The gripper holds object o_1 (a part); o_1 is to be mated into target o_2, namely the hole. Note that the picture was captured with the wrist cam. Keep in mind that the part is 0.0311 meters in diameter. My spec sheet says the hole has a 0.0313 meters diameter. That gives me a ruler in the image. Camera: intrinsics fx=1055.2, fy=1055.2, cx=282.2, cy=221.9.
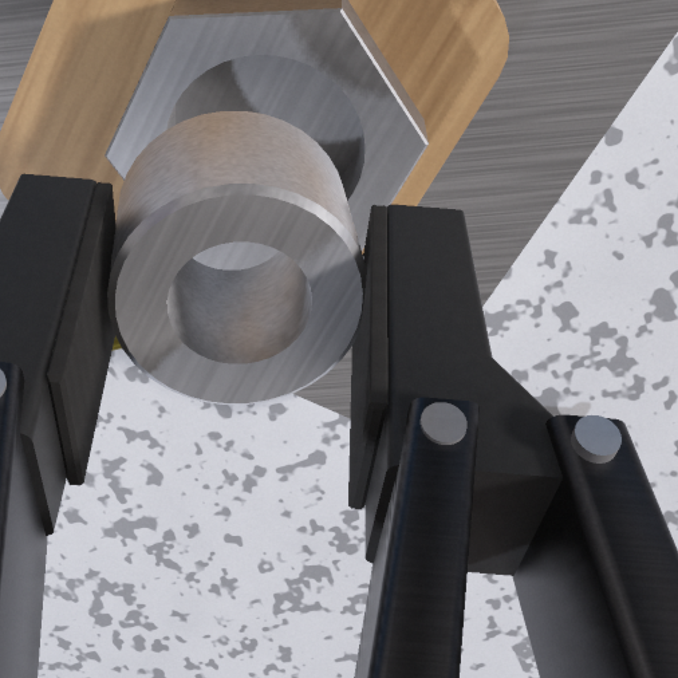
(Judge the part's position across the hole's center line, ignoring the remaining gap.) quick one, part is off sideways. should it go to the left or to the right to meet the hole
to the right

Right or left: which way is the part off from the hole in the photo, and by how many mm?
Left, 3 mm

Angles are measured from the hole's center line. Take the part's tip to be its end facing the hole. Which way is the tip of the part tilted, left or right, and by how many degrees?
Left, 7 degrees
